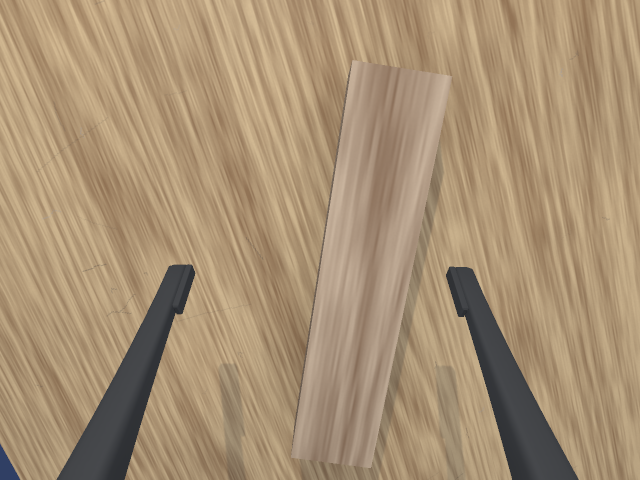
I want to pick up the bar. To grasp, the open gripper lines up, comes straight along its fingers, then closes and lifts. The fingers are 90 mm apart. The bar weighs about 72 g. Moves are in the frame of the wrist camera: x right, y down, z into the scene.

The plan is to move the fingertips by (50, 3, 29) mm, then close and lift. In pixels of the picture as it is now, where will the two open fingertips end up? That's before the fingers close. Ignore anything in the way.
(331, 268) and (537, 270)

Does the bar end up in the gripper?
No

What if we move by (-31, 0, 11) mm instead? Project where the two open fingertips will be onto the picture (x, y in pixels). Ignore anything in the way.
(122, 265) and (355, 268)

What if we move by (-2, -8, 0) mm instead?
(189, 247) and (442, 249)
